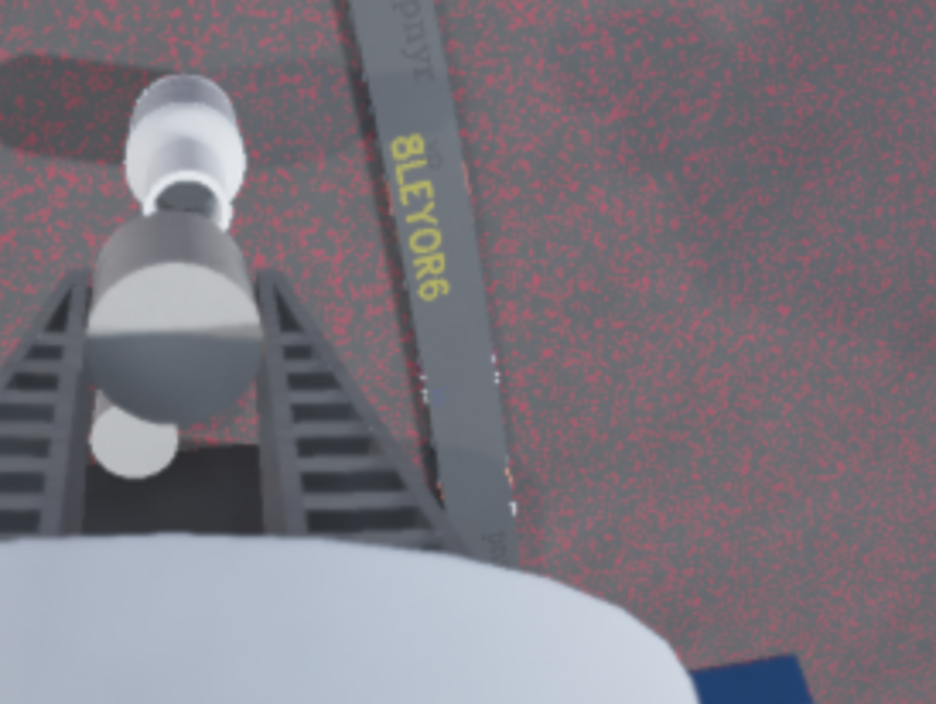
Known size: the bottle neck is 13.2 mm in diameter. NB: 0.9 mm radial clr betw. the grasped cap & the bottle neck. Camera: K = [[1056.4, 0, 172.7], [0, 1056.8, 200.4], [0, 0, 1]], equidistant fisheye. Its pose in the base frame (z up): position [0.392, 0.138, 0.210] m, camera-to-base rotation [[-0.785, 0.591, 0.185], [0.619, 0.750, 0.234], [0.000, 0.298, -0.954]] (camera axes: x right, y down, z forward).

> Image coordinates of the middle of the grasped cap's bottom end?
(170, 282)
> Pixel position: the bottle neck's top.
(186, 213)
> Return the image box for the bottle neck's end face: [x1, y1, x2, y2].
[143, 171, 230, 254]
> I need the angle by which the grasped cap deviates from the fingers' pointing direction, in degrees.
20°
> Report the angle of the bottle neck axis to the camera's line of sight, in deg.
18°
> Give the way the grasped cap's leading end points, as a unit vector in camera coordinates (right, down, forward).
[-0.02, -0.27, 0.96]
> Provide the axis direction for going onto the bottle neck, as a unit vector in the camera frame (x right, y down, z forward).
[0.00, -0.30, 0.95]
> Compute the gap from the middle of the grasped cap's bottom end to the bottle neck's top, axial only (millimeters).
36.5 mm
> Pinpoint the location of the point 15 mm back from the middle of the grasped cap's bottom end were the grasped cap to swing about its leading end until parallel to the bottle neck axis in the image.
(170, 336)
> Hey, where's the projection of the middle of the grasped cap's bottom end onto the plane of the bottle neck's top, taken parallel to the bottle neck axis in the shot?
(171, 191)
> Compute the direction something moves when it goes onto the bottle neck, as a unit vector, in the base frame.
[0.00, 0.00, -1.00]
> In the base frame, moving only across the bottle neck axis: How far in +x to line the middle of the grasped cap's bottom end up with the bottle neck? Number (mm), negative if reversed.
0.2
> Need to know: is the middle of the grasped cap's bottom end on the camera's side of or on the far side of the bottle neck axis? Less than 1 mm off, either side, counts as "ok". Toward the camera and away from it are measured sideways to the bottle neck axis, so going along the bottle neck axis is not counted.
Camera's side
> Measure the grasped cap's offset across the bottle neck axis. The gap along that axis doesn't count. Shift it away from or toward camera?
Away
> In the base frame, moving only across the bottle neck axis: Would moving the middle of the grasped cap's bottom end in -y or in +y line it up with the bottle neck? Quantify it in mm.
+y, 4.1 mm
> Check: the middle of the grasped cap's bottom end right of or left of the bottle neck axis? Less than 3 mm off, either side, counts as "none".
none
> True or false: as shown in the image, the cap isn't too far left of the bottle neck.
False
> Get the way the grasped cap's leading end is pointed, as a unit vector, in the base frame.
[0.04, 0.01, -1.00]
